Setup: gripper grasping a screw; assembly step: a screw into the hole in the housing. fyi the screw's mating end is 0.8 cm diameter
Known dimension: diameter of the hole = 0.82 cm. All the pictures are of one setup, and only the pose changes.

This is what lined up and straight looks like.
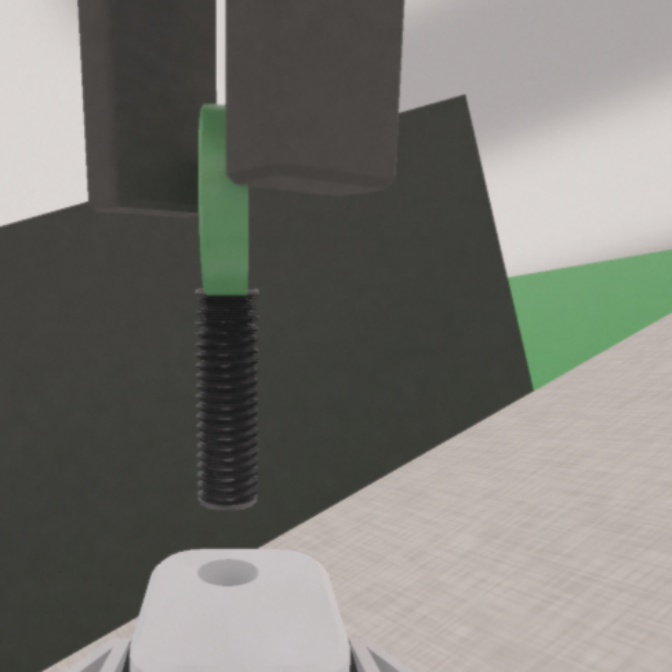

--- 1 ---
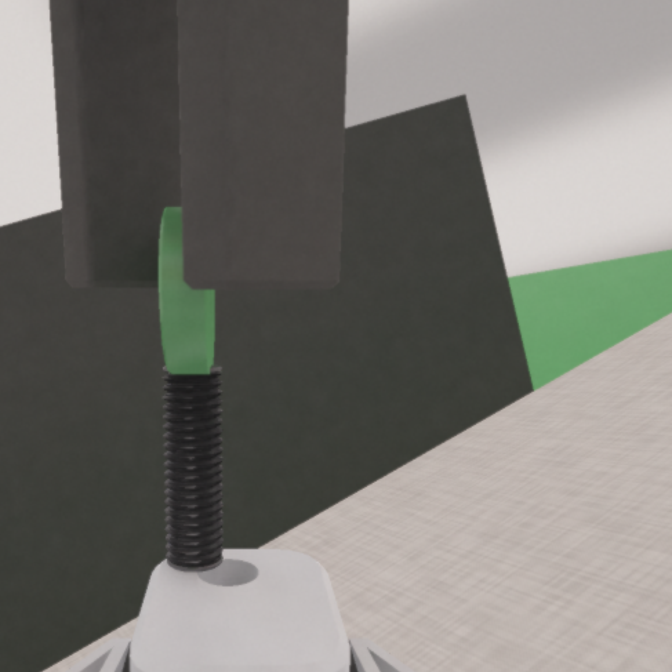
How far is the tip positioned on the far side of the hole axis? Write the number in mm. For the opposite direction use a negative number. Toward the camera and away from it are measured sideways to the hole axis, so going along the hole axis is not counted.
2.8

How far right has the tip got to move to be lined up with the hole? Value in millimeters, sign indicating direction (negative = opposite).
4.5

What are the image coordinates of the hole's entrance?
[228, 572]

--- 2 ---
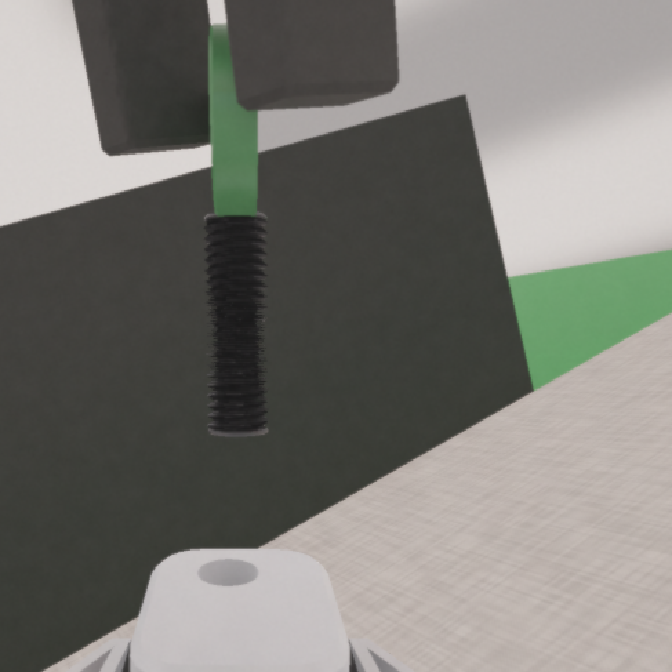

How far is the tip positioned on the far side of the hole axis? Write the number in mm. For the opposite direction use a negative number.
1.2

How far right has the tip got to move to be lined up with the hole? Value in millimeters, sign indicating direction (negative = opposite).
-1.4

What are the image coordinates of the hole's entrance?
[228, 572]

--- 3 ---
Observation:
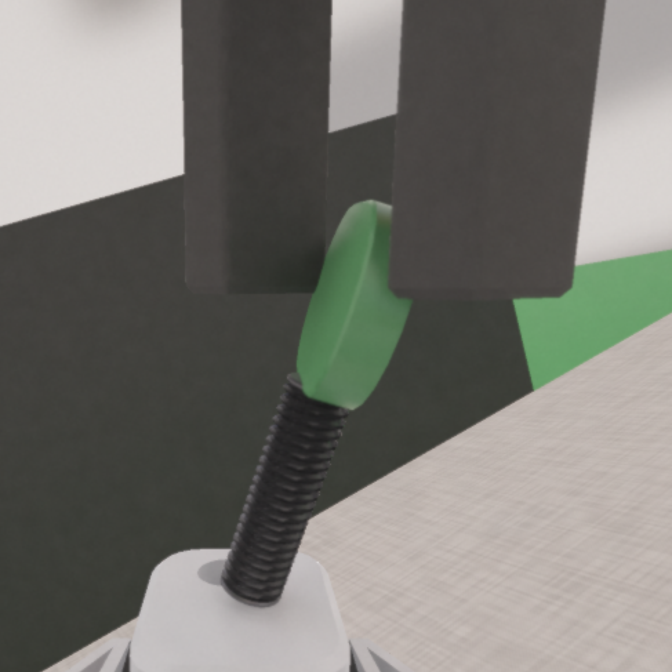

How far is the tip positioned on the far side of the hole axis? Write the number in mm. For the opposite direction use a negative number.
-7.3

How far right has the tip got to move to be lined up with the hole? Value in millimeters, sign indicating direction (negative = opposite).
-2.8

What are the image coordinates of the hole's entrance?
[228, 572]

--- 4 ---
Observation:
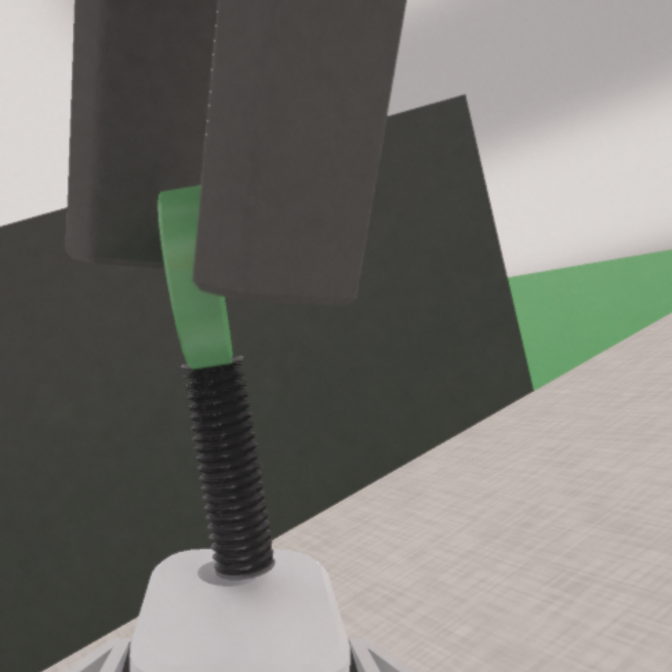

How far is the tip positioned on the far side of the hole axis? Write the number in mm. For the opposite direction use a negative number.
-3.5

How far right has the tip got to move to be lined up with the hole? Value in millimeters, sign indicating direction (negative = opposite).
-2.3

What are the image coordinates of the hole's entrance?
[228, 572]

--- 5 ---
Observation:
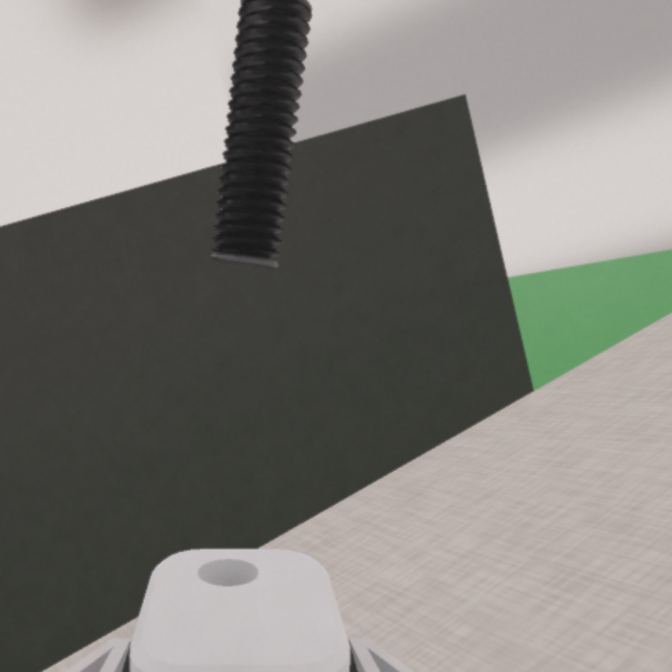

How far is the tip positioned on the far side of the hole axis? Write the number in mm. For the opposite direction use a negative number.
-3.5

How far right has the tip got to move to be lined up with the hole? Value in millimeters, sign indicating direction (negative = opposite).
-2.0

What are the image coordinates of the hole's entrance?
[228, 572]

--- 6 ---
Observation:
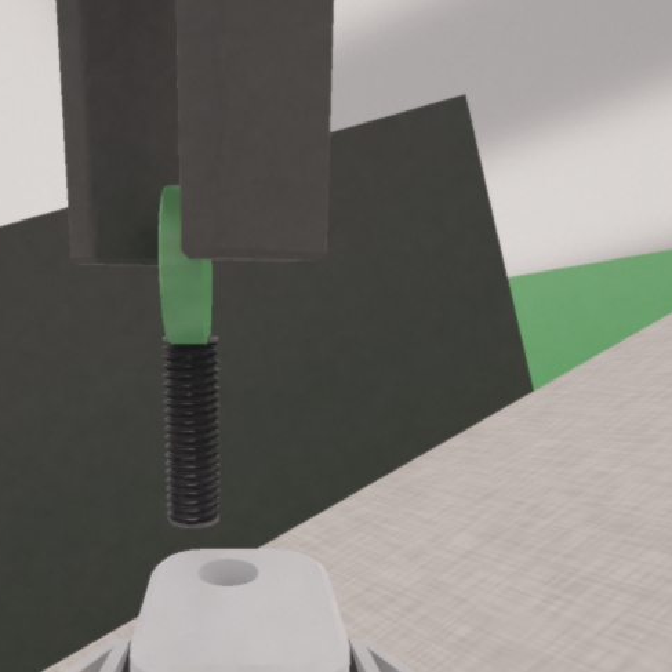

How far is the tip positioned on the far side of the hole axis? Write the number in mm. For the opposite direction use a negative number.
10.5

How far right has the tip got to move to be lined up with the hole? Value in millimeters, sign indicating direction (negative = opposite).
4.7

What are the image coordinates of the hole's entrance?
[228, 572]

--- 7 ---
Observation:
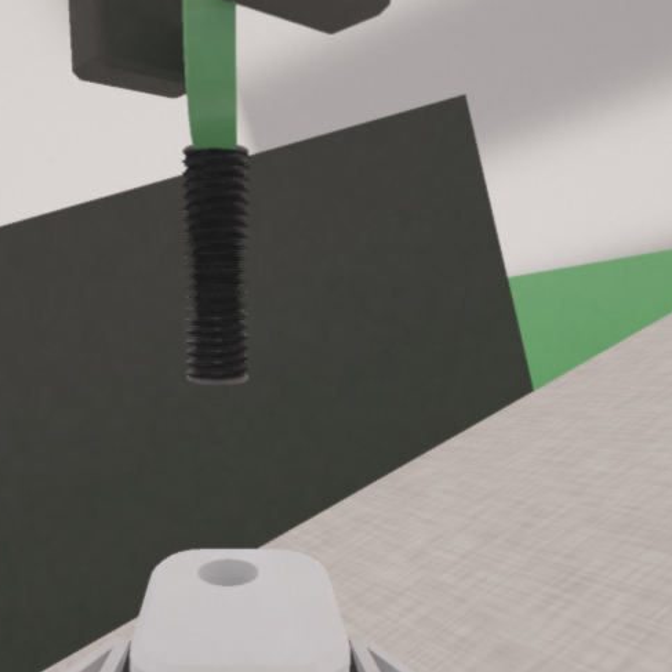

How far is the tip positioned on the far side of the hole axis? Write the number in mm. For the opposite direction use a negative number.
0.4

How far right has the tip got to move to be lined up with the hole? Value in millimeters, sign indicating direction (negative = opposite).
1.2

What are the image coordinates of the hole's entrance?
[228, 572]
